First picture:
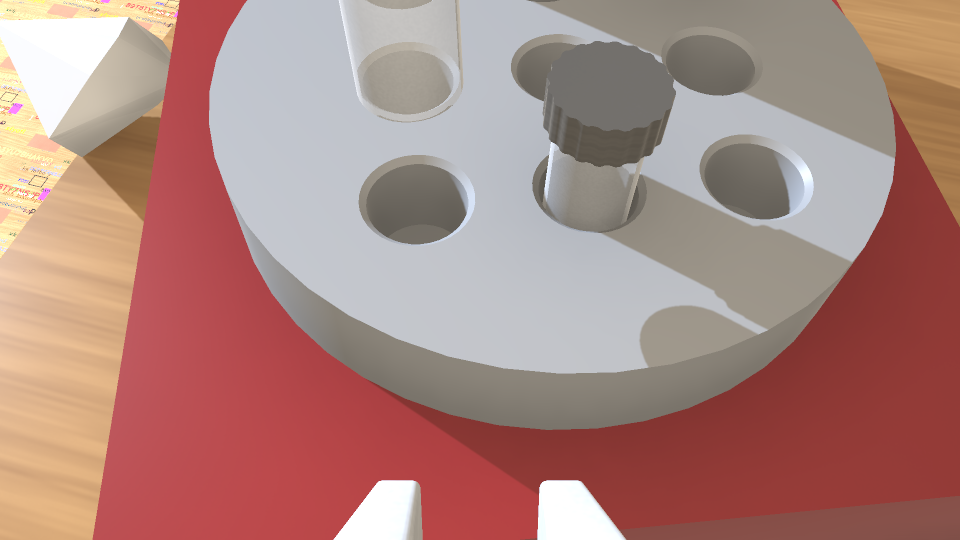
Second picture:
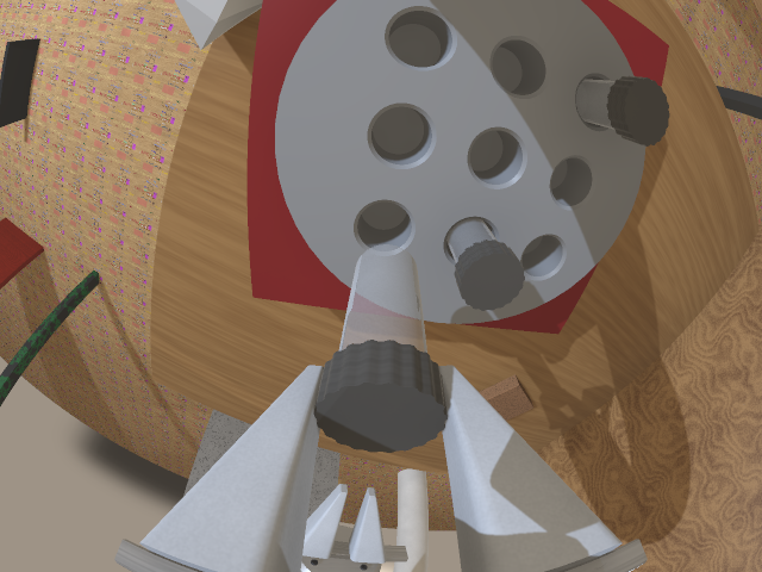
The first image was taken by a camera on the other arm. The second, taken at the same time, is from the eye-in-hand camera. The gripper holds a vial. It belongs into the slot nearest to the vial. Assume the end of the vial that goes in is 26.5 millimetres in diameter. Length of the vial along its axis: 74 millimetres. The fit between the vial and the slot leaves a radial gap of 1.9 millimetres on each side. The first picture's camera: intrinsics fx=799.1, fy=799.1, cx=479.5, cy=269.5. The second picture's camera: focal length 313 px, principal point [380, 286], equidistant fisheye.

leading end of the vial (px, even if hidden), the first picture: [410, 87]
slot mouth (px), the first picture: [417, 198]
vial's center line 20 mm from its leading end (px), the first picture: [402, 20]
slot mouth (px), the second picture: [384, 229]
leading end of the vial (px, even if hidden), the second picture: [386, 271]
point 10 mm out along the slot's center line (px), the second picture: [384, 236]
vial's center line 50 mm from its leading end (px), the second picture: [383, 355]
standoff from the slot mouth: 44.1 mm
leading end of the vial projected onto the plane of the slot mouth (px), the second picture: [385, 229]
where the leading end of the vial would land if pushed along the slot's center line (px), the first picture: [417, 198]
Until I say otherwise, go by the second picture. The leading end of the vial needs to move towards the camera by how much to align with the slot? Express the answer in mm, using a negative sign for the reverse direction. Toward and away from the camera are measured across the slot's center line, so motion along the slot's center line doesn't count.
0.1
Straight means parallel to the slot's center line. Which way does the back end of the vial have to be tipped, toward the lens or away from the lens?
Away from the lens
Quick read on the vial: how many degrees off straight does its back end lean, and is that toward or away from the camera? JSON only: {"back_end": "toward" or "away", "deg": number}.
{"back_end": "toward", "deg": 2}
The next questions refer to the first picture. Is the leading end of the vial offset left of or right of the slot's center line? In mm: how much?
right, 0.2 mm
